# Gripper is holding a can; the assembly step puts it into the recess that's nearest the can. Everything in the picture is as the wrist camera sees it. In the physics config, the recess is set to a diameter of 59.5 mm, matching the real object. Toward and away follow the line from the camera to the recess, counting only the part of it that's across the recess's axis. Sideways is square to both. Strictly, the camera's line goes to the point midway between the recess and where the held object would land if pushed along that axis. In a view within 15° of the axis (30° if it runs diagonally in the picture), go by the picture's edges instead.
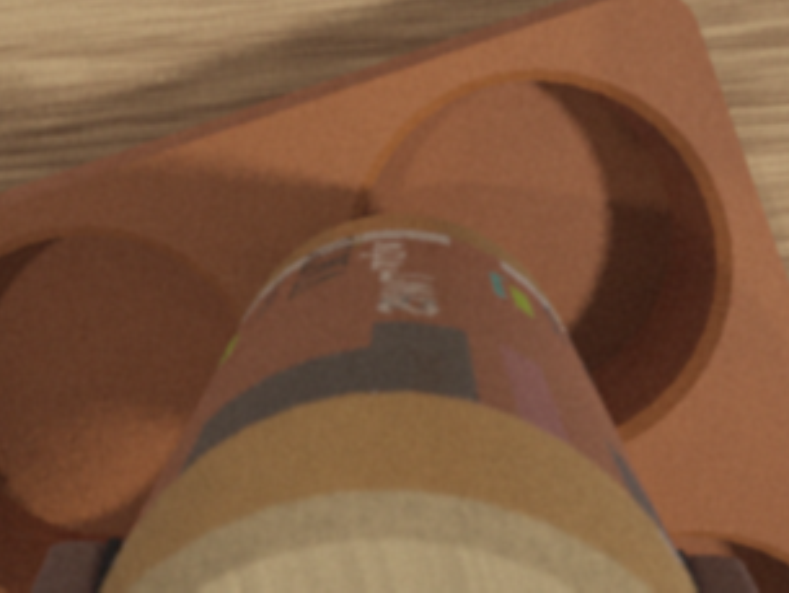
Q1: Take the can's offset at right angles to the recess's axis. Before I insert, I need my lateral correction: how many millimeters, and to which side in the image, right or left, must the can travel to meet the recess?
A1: 26.9 mm, right

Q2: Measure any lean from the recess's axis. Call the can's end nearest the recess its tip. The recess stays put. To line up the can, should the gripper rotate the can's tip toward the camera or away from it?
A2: Rotate the tip 2° toward the camera.

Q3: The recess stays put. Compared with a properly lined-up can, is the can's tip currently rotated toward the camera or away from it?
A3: The tip is rotated 2° away from the camera.

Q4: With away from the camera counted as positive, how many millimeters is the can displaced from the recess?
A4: 3.5 mm

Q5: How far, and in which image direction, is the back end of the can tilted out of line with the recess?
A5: 3° to the left

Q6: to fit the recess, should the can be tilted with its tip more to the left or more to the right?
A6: left
